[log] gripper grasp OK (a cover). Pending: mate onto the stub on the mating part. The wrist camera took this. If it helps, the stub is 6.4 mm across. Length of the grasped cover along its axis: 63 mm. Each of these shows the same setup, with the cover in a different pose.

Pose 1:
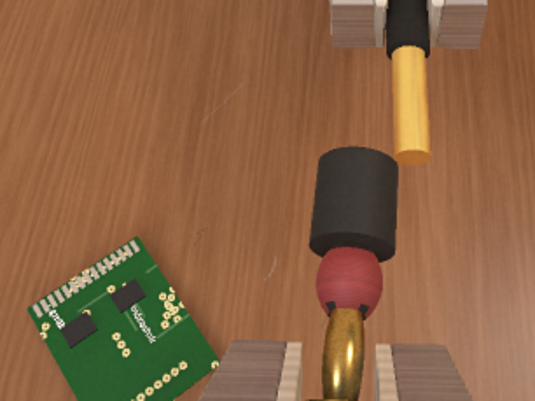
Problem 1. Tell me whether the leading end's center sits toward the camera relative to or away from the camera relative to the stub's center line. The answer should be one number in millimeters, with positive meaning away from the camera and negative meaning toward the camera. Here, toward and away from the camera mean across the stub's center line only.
-1.1

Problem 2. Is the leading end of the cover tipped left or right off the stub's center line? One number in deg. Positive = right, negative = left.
+4
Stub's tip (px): (412, 157)
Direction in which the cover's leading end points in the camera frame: [0.09, -0.80, 0.59]
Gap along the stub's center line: 1.9 mm

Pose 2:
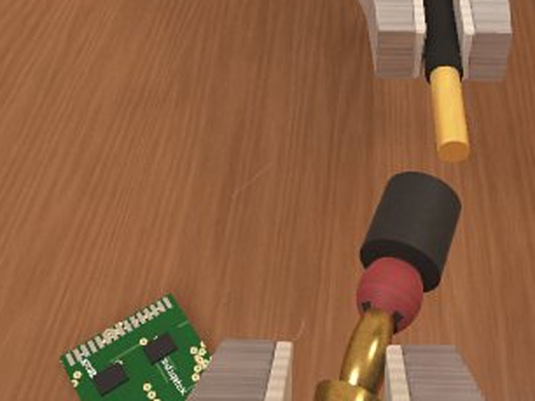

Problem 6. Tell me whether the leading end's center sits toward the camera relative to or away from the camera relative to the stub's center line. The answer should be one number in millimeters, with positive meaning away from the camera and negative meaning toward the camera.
-5.5

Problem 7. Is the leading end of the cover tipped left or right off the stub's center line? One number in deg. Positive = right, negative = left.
+19
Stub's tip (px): (453, 151)
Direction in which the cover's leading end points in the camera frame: [0.35, -0.61, 0.71]
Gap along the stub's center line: 14.8 mm

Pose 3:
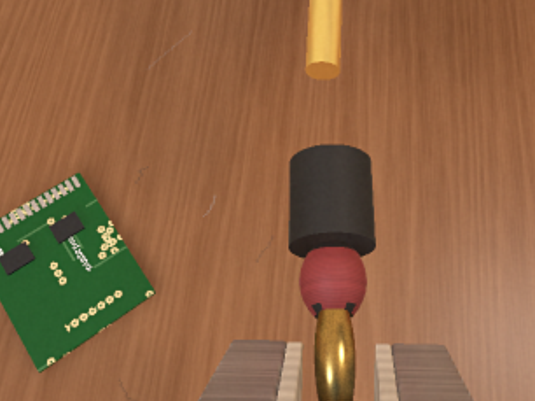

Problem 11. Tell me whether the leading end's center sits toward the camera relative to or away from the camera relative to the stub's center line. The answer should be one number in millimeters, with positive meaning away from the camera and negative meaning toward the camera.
+2.2

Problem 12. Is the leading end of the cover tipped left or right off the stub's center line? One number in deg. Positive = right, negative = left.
-3
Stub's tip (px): (322, 70)
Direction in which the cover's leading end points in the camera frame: [-0.03, -0.83, 0.56]
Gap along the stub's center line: 16.9 mm

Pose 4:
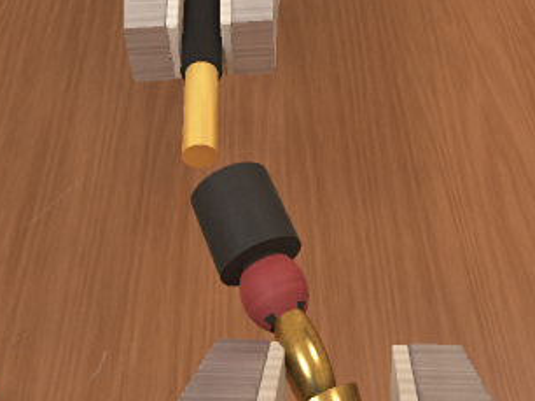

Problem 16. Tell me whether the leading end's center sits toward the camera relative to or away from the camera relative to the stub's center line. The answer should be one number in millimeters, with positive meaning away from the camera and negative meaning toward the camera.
+0.2

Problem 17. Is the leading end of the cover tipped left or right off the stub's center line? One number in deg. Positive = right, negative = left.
-20
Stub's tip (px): (199, 156)
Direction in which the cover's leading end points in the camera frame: [-0.43, -0.70, 0.57]
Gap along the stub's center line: 6.8 mm

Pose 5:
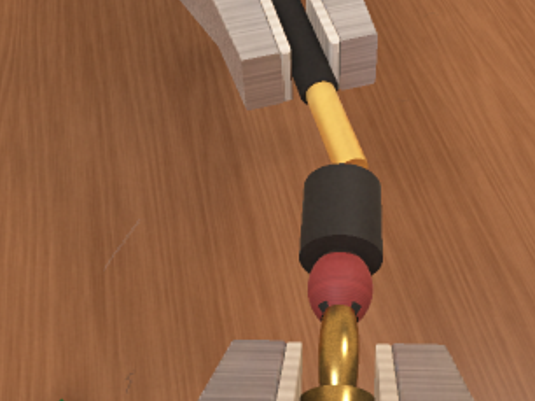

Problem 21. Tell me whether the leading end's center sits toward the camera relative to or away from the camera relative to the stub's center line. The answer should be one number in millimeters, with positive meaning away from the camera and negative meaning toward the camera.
-2.2

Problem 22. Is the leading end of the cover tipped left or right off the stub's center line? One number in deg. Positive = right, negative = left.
+18
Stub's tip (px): (352, 170)
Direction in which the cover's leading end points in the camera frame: [0.02, -0.65, 0.76]
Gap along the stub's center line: 4.3 mm

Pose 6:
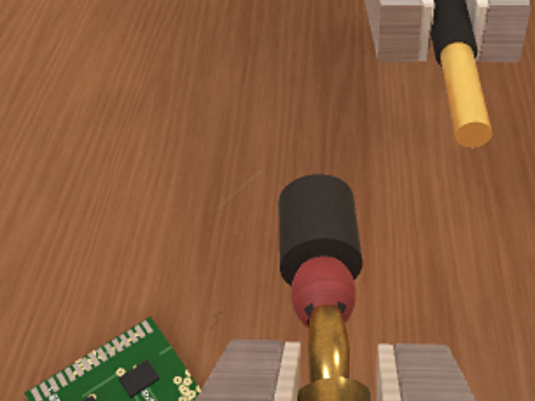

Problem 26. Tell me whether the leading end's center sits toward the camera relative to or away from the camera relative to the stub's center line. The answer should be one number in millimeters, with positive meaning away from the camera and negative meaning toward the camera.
+13.1

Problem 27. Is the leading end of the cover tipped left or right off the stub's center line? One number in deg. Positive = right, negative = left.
-4
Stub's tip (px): (473, 134)
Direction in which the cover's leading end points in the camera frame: [-0.08, -0.56, 0.82]
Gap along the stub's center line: 0.8 mm

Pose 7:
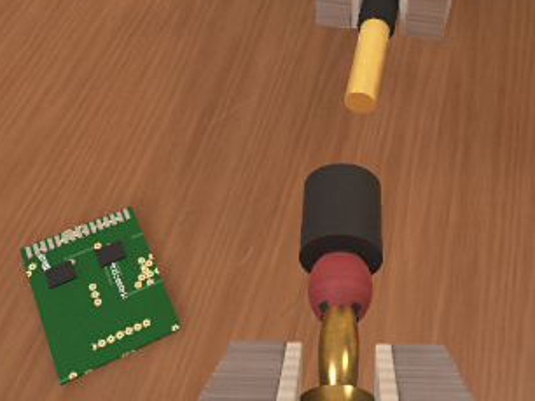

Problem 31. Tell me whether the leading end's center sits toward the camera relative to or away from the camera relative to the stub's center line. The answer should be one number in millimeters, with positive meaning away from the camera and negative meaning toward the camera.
-0.1

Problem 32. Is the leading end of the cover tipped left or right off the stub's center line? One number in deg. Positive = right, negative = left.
-9
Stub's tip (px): (359, 102)
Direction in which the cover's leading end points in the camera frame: [0.02, -0.65, 0.76]
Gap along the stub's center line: 20.4 mm

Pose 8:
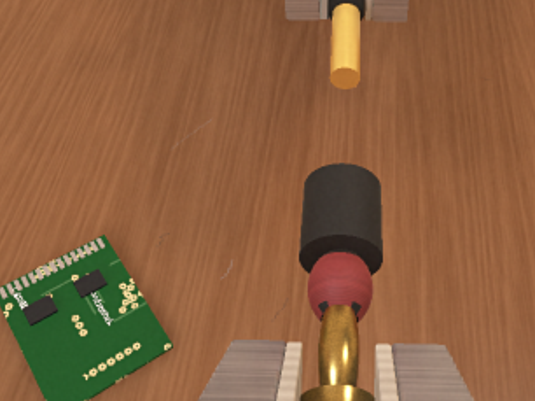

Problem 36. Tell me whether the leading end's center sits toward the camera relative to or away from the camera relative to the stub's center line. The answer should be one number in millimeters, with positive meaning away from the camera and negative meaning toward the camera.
0.0

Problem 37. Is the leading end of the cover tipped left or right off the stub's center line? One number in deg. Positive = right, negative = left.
0
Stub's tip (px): (344, 78)
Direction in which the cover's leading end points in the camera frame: [0.02, -0.65, 0.76]
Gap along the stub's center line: 28.7 mm
